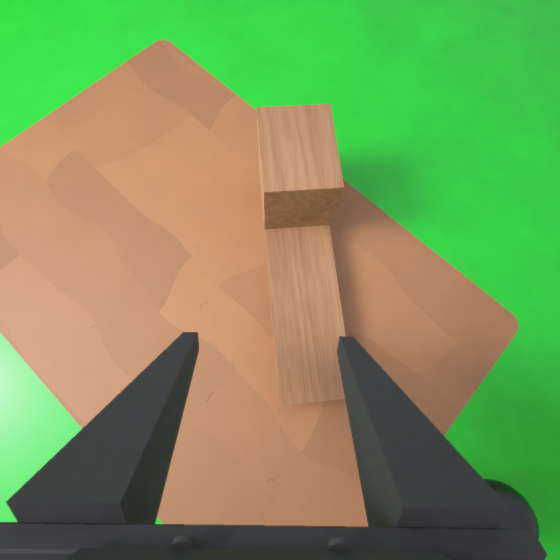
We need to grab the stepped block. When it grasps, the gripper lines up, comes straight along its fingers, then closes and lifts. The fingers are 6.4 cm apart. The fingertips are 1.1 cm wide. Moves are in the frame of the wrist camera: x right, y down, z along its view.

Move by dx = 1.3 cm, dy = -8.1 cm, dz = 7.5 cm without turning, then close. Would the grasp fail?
No

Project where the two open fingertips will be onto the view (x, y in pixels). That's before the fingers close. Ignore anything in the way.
(244, 200) and (338, 204)

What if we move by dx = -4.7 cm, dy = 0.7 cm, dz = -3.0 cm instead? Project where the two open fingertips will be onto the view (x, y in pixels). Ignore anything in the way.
(50, 374) and (225, 378)
